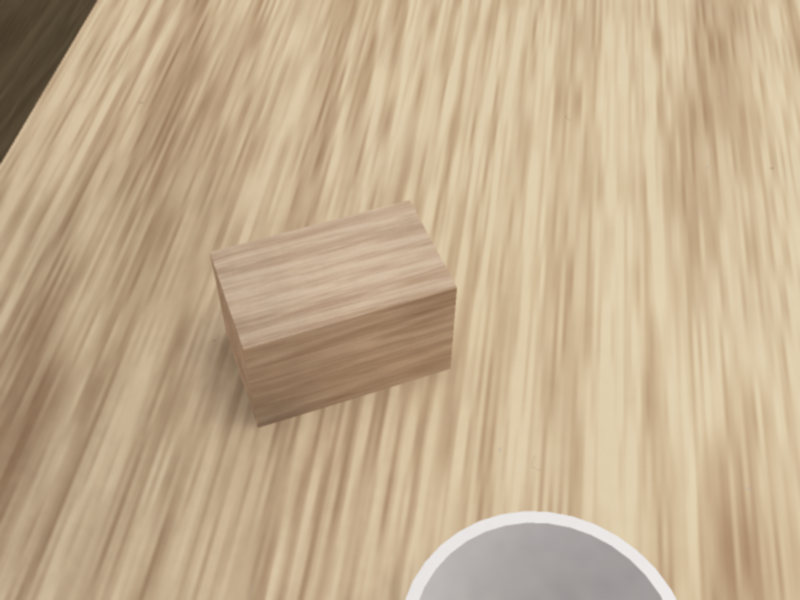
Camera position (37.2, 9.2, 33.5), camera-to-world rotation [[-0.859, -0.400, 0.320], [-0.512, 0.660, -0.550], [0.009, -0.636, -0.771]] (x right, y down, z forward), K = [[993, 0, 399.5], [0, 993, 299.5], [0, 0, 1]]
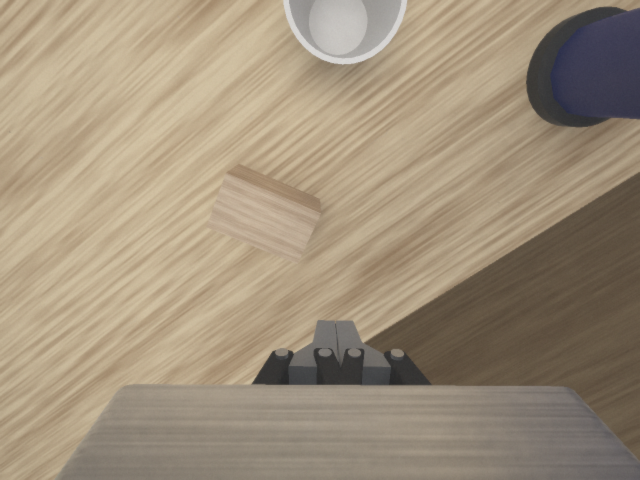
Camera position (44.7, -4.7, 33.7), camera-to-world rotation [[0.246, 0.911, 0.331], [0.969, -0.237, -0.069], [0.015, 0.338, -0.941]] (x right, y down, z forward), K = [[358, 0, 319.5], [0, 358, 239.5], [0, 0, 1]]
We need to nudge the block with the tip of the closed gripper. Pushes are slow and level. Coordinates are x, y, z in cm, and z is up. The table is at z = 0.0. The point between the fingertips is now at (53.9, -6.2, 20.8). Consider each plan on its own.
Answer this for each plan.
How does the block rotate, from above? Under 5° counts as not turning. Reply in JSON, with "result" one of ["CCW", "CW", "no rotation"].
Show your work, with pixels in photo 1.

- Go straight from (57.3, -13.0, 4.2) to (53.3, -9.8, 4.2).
Center of mass: (334, 312)
Path: (251, 201) to (287, 291)
Looking along the push, its line passes 1.7 cm right of the center of mass.
Pushing on the right turns it counterclockwise.
Answer: {"result": "CCW"}

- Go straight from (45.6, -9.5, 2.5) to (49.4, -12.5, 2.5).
Center of mass: (334, 312)
Path: (455, 409) to (408, 313)
Looking along the push, its line passes 2.8 cm right of the center of mass.
Pushing on the right turns it counterclockwise.
Answer: {"result": "CCW"}
